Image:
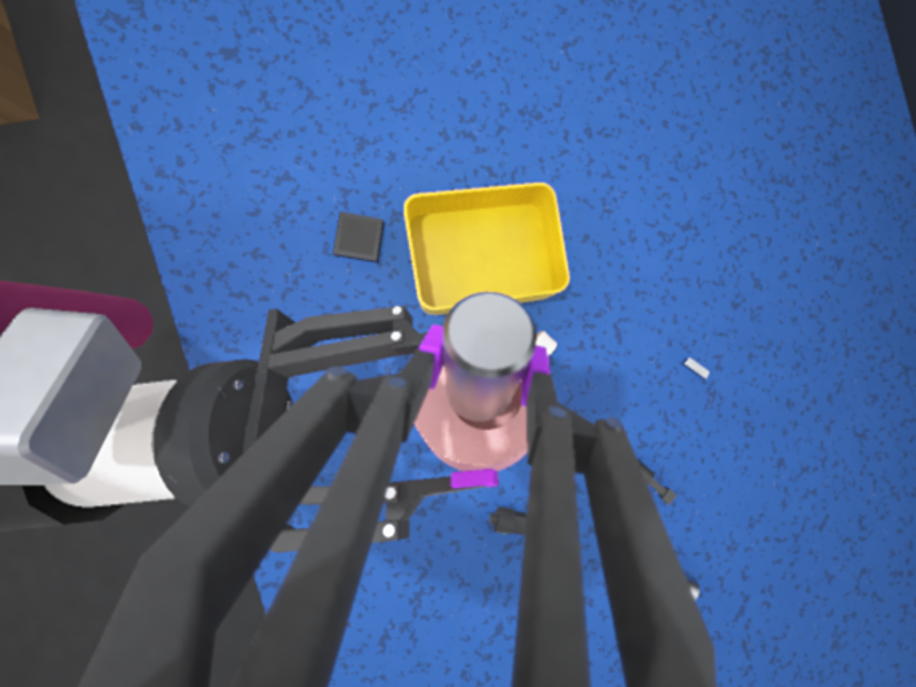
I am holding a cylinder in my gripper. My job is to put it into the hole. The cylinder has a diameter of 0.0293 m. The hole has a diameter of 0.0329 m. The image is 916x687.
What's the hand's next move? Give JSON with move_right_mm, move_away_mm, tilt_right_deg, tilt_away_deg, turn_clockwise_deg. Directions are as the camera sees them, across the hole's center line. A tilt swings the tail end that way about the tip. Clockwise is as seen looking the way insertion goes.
{"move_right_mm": 3.3, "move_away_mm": -0.6, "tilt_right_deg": -4, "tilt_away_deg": 0, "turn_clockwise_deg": 0}

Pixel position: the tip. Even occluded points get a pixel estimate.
(479, 389)

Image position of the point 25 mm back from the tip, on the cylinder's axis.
(483, 370)

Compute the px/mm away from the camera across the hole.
2.1

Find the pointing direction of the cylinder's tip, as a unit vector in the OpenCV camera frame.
[-0.13, 0.41, 0.90]

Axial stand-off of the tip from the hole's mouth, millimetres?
4 mm

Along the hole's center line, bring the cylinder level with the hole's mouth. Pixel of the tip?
(479, 392)

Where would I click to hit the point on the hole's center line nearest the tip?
(487, 390)
